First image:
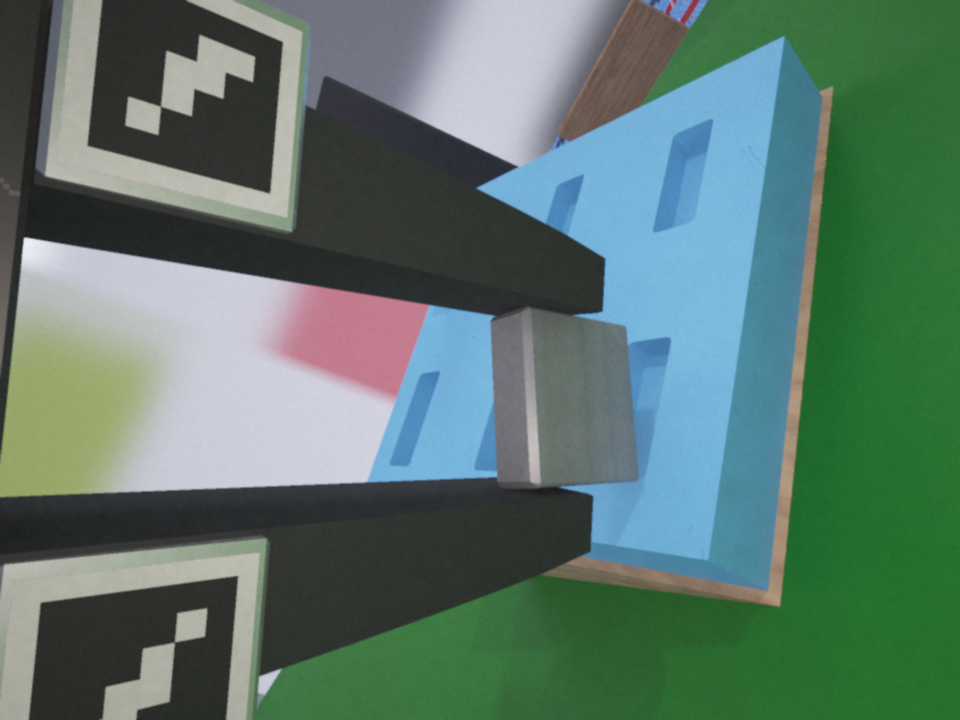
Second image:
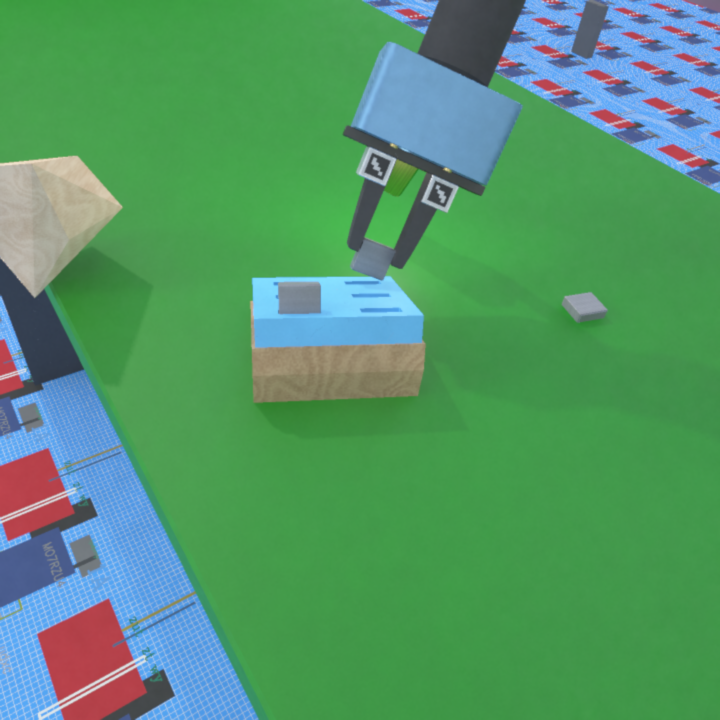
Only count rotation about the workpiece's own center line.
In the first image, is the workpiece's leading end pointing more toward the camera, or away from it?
Away
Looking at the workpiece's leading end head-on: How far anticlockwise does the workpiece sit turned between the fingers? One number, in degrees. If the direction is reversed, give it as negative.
-9.0
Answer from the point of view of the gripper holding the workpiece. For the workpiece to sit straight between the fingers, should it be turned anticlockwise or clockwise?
Clockwise
